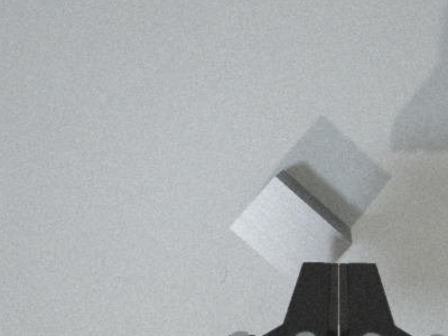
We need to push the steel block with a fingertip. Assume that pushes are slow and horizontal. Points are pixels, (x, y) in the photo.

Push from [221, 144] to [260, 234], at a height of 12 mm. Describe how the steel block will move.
It slides, and turns counterclockwise by about 25° (seen from above).

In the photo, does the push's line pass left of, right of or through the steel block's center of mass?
Left of it

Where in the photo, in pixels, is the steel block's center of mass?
[294, 228]
